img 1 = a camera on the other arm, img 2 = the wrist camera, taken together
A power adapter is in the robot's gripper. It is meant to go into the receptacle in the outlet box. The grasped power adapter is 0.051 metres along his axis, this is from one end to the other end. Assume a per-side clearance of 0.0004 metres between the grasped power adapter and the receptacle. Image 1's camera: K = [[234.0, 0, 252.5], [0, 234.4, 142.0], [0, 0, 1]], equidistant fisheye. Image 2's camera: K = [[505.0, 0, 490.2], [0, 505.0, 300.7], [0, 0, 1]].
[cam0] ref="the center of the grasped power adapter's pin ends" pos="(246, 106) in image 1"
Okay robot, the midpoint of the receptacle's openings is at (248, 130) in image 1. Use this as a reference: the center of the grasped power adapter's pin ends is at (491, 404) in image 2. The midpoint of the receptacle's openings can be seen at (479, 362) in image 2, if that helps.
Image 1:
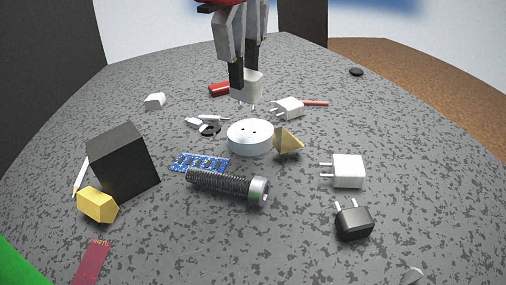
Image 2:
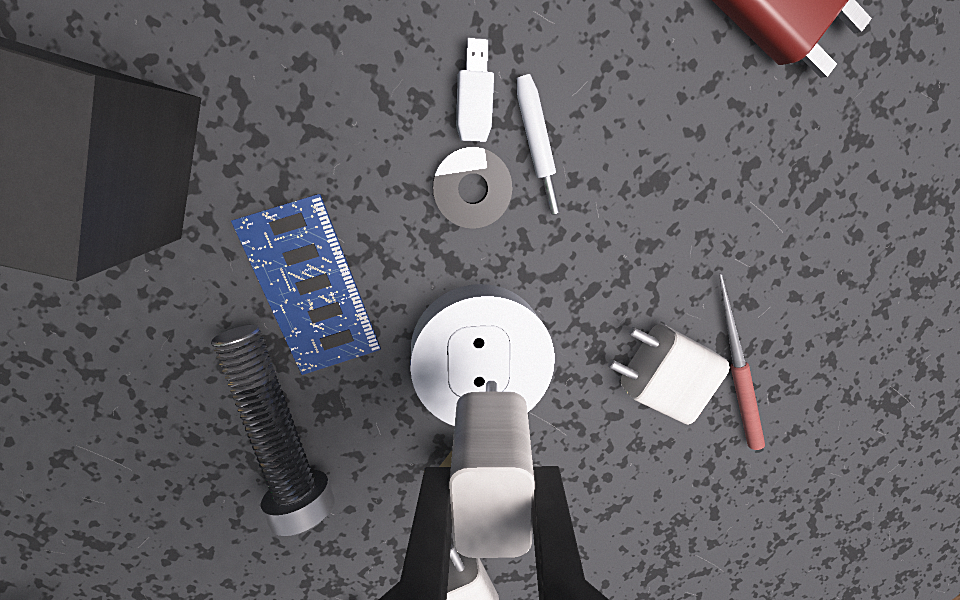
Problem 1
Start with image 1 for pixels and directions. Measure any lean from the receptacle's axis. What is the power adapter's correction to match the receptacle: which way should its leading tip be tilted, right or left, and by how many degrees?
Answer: Right, 3.9 degrees
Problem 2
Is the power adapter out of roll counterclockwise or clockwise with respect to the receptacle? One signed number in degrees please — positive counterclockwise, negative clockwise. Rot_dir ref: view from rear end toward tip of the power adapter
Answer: +1.2
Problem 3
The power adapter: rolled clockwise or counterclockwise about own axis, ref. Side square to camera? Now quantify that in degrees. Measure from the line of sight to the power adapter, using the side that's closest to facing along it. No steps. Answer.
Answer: 32.2° clockwise
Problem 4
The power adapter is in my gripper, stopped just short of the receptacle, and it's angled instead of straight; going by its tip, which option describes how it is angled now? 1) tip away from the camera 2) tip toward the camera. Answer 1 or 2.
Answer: 1
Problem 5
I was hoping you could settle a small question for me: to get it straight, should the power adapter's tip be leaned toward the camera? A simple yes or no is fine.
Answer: Yes
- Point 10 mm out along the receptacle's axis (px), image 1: (247, 124)
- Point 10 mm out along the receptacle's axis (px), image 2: (482, 372)
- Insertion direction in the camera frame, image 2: [-0.15, -0.30, 0.94]
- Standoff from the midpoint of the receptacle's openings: 38.3 mm
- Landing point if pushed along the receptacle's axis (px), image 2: (479, 362)
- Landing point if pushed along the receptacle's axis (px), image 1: (248, 130)
